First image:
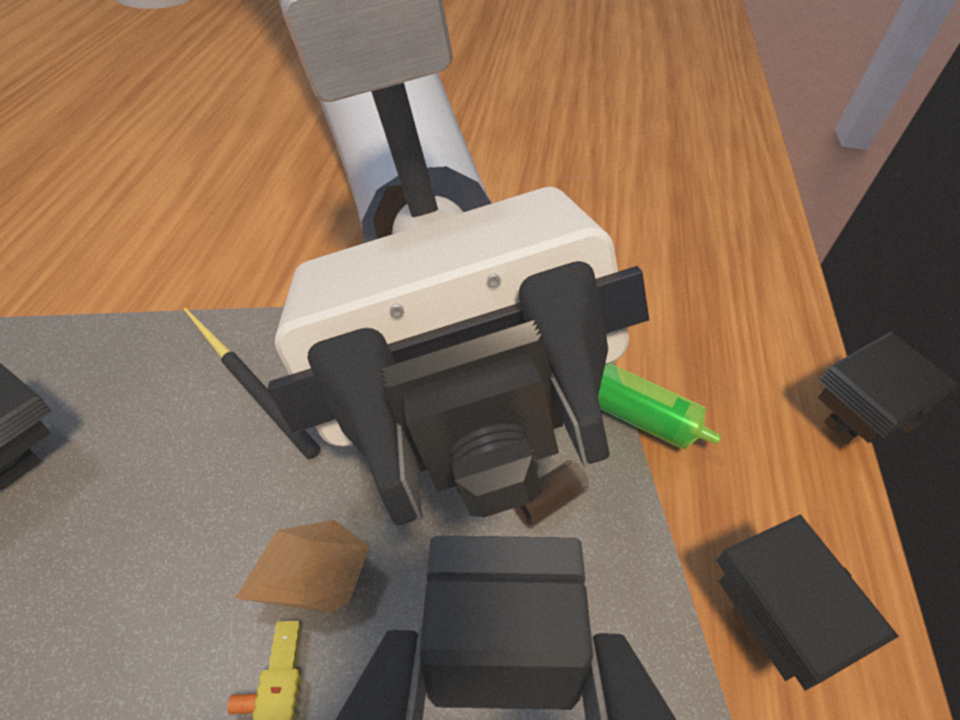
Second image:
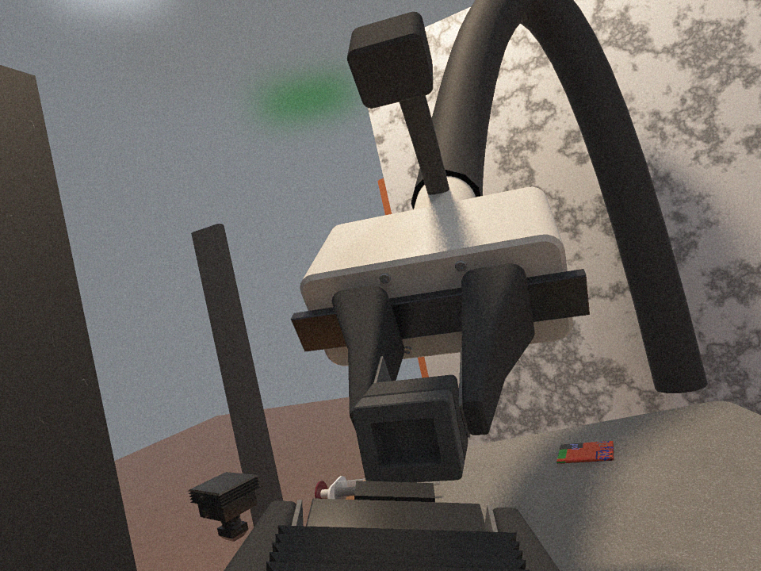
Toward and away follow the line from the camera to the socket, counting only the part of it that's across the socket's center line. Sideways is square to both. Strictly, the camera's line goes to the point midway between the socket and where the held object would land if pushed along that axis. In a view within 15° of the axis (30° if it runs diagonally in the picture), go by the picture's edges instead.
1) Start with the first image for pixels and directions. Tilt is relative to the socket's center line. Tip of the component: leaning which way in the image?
Right
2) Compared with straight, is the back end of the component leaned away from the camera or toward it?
Away from the camera
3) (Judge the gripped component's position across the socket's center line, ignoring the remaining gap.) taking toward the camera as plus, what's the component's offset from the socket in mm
-5.0 mm
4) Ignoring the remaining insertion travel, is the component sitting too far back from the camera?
Yes.
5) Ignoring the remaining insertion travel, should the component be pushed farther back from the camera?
No.
